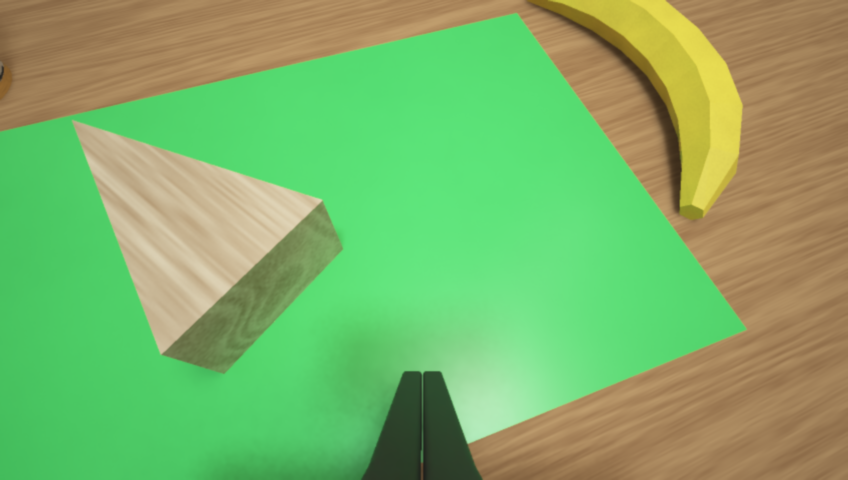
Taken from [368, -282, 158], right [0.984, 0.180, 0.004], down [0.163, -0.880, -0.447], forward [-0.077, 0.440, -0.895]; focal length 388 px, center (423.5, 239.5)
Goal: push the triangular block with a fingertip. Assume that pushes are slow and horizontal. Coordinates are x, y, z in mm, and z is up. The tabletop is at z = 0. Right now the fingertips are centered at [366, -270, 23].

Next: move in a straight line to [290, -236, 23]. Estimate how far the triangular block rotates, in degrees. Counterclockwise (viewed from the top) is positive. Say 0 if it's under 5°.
0
